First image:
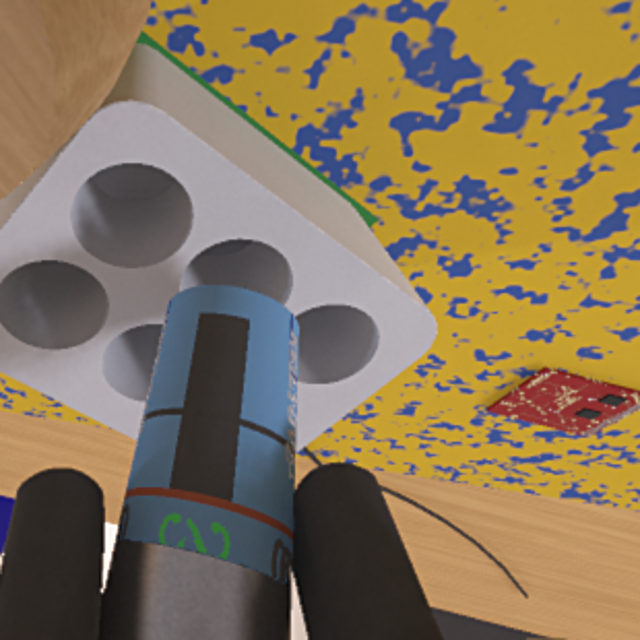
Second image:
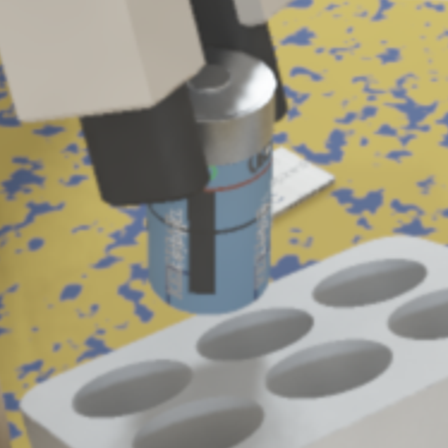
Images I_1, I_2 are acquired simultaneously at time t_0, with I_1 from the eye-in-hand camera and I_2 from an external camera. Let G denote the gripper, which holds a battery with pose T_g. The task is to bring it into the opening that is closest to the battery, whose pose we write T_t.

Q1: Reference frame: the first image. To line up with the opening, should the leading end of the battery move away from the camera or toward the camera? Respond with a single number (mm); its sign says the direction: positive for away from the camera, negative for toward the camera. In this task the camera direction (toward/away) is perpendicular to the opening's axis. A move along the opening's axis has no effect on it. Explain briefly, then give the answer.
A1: The first image: tip at (231, 319), opening at (236, 286)
The second image: tip at (209, 275), opening at (254, 333)
Let g be the gap along the axis, d the offset away from the first image's camera, and s the offset to the right in the first image
s ≈ -2.7 mm
In the first image it looks 5.9 mm out along the axis: 0.65 g + 0.76 d + 0.01 s = 5.9
In the second image it looks 14.3 mm out along the axis: 0.93 g - 0.08 d + 0.36 s = 14.3
Solving: g = 15.9 mm, d = -5.8 mm
Answer: 5.8
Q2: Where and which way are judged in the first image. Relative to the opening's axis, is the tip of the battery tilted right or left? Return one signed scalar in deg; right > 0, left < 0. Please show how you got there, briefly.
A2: Tip at (231, 319)
30 mm back along its center line: (209, 494)
If it were straight, that would be at (264, 467)
The difference has a component of 63.1 px left
At about 6.58 px/mm, that's 63.1 / 6.58 = 9.6 mm
Its rear end leans asin(9.6 / 30) = 19° that way, so its tip points right
Answer: 19
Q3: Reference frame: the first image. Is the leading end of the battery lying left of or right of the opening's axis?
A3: Left
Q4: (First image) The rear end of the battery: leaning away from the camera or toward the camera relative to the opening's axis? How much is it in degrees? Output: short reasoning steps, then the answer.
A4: If it were straight, the battery would be seen about 44° from end-on
It's seen about 62° from end-on
Its rear end leans 62 - 44 = 18° away from the camera, so its tip points toward the camera
Answer: 18° away
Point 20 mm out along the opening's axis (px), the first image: (253, 353)
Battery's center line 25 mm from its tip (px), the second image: (208, 182)
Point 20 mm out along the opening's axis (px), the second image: (232, 248)
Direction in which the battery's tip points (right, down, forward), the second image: [0.01, 0.81, 0.59]
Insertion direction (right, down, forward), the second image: [0.24, 0.94, 0.25]
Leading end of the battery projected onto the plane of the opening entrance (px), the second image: (226, 343)
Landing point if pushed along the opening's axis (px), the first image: (220, 269)
